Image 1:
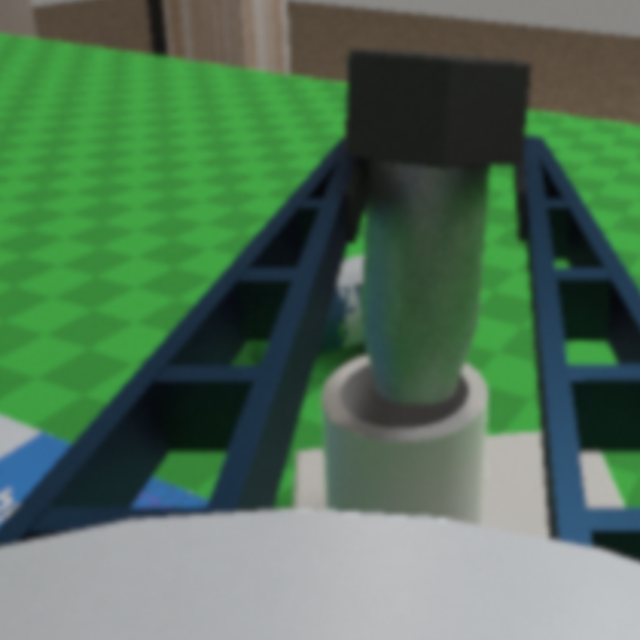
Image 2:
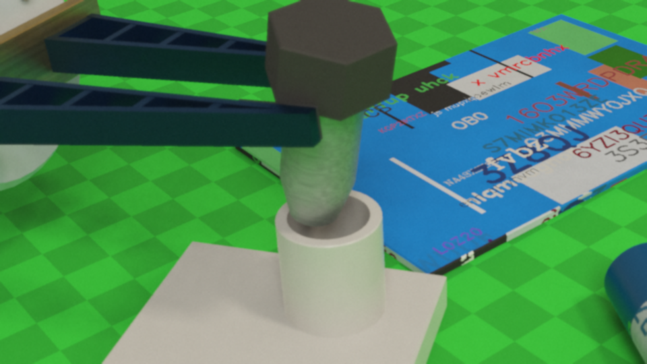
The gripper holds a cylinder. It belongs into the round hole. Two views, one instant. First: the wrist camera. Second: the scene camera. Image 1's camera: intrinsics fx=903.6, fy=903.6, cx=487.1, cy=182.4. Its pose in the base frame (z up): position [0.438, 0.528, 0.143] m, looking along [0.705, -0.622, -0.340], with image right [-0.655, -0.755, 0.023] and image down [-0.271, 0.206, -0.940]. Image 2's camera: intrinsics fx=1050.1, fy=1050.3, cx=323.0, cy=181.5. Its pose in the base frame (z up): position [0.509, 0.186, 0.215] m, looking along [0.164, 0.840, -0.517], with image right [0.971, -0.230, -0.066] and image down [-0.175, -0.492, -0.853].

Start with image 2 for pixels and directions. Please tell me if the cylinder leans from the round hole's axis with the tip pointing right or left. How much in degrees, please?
Left, 8.0 deg
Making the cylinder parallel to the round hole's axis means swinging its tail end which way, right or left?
Left
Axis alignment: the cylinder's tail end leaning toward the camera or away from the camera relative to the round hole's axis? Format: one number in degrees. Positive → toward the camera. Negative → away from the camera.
8.1
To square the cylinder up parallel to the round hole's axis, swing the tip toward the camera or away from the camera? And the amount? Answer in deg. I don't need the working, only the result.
Toward, 8.1 deg
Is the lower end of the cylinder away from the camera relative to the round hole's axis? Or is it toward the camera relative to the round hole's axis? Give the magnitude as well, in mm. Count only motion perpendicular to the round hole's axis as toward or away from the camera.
Toward, 0.2 mm
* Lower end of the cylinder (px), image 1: [415, 388]
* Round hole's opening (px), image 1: [405, 390]
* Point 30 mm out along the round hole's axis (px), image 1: [403, 246]
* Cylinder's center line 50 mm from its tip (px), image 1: [432, 122]
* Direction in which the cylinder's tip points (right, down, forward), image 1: [-0.07, 0.99, 0.15]
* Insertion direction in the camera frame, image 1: [-0.02, 0.94, 0.34]
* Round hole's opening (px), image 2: [328, 215]
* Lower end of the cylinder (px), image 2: [314, 209]
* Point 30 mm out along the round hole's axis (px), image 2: [321, 126]
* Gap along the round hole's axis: 2.6 mm
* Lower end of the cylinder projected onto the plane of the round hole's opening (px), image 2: [314, 217]
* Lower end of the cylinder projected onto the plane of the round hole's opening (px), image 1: [415, 400]
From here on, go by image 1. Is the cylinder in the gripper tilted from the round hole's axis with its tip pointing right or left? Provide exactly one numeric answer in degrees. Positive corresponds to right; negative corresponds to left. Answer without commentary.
-3.9
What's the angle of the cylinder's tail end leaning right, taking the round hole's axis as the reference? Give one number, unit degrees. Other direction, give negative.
3.9
